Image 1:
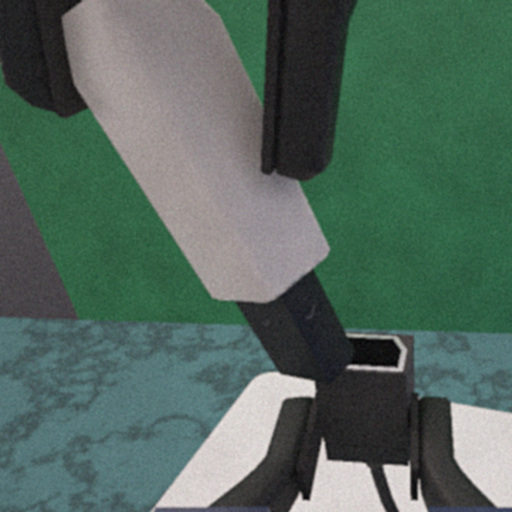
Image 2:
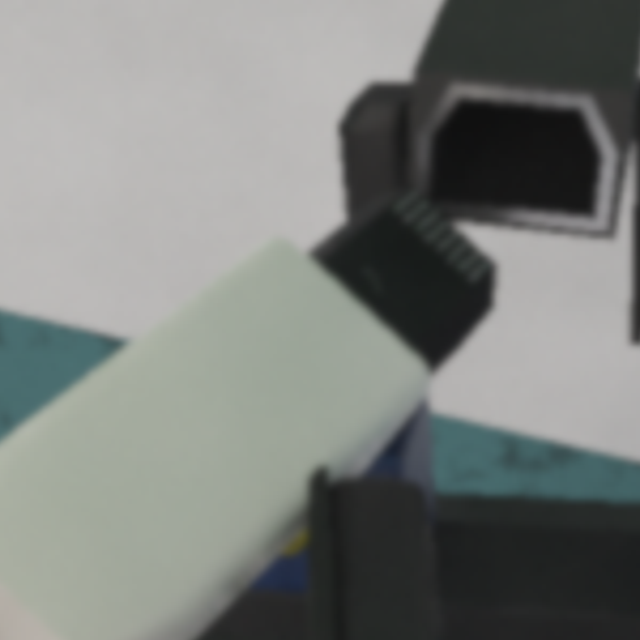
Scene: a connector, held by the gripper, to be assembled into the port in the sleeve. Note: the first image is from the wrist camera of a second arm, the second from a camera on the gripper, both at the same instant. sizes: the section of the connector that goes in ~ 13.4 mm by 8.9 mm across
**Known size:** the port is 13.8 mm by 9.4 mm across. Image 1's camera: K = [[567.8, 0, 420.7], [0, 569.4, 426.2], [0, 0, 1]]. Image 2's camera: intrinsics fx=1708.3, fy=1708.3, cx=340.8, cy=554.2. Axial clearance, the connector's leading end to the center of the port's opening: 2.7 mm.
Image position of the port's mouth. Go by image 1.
(364, 351)

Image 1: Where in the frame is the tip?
(321, 364)

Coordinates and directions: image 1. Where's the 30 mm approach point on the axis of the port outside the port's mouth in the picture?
(351, 188)

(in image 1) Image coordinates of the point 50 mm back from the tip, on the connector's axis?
(140, 40)

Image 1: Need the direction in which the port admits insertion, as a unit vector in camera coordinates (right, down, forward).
[0.00, 0.74, 0.67]

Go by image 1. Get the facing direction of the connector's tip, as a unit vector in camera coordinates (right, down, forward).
[0.33, 0.72, 0.61]

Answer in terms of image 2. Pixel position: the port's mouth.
(515, 157)

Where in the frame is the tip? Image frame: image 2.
(430, 258)

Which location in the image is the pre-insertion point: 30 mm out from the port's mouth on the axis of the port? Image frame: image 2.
(457, 357)

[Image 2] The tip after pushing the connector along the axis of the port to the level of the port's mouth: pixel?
(435, 243)

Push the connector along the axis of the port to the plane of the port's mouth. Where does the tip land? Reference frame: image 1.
(323, 376)

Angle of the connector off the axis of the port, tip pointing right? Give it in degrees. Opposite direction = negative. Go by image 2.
19

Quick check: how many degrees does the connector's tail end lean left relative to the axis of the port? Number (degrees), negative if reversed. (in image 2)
19

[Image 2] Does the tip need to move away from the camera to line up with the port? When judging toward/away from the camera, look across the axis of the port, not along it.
no

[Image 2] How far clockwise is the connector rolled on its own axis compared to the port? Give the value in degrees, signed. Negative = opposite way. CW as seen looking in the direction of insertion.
30

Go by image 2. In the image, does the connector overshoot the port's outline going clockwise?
Yes.
